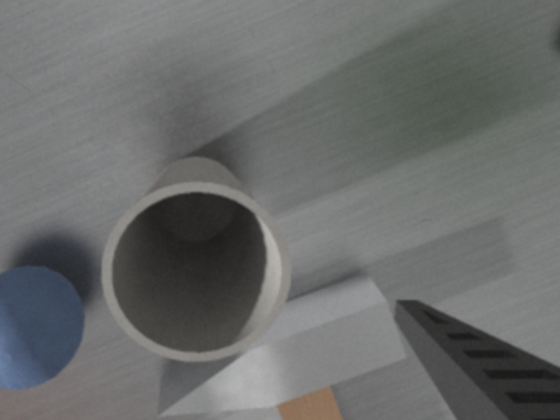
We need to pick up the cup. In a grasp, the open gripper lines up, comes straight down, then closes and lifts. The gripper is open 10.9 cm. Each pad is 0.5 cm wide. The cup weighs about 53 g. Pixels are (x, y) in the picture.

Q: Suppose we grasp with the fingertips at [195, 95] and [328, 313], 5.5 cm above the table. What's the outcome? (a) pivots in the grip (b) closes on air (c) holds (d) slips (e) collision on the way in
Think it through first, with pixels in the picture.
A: Way in: clear.
The fingers overlap it by 3.4 cm from their tips.
They meet a corner or a slope.
That's too steep for friction to hold.
Answer: d
